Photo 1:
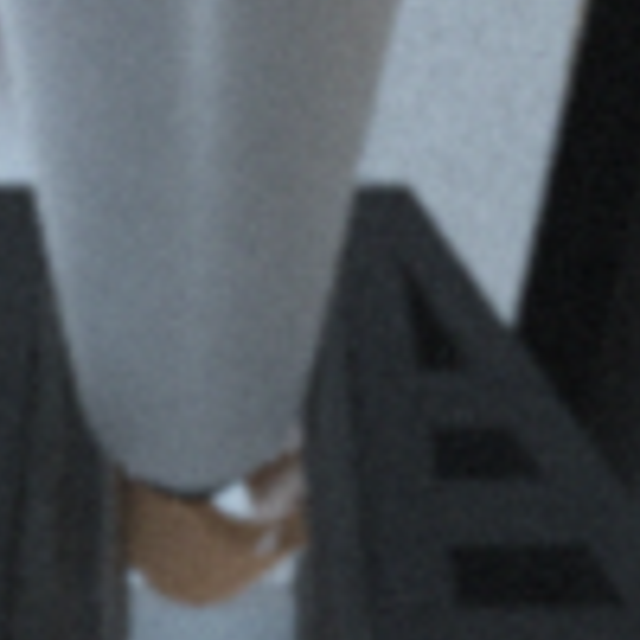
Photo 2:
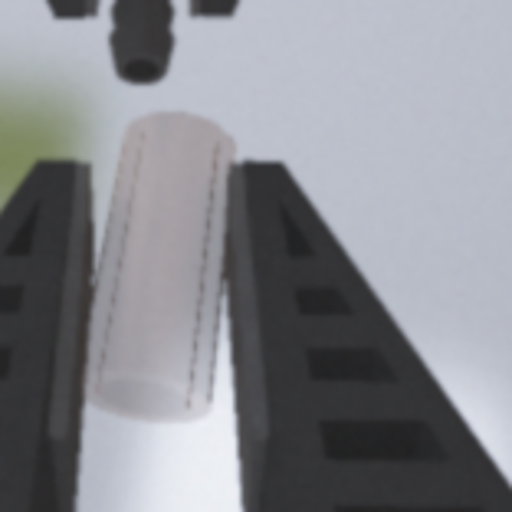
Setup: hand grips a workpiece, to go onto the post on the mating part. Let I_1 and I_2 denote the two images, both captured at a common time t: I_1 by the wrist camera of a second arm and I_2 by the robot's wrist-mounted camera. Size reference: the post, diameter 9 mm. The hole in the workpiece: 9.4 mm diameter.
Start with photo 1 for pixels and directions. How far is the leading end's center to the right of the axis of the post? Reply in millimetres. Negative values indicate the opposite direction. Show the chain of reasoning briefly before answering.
Leading end at (258,449), post at (190,442)
Gap along the axis ≈ 9.9 mm
Pushed straight on, it lands at (263,419)
Its miss has a component of 72.9 px right
Scale that way ≈ 14.97 px/mm
Offset = 72.9 / 14.97 = 4.9 mm
Answer: 4.9
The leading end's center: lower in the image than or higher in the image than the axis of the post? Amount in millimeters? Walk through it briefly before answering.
Leading end at (258,449), post at (190,442)
Gap along the axis ≈ 9.9 mm
Pushed straight on, it lands at (263,419)
Its miss has a component of 22.5 px toward the top of the picture
Scale that way ≈ 15.73 px/mm
Offset = 22.5 / 15.73 = 1.4 mm
Answer: 1.4 mm higher
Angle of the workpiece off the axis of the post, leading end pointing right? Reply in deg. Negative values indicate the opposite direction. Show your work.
Leading end at (258,449)
20 mm back along its center line: (215,498)
If it were straight, that would be at (249,499)
The difference has a component of 34.0 px left
At about 12.32 px/mm, that's 34.0 / 12.32 = 2.8 mm
Its tail end leans asin(2.8 / 20) = 8° that way, so its leading end points right
Answer: 8
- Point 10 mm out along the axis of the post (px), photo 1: (190,471)
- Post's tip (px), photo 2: (141,69)
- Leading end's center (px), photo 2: (179,142)
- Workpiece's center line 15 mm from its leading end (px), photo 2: (163,258)
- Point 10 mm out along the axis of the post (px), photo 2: (139,136)
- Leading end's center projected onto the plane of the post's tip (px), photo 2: (178,76)
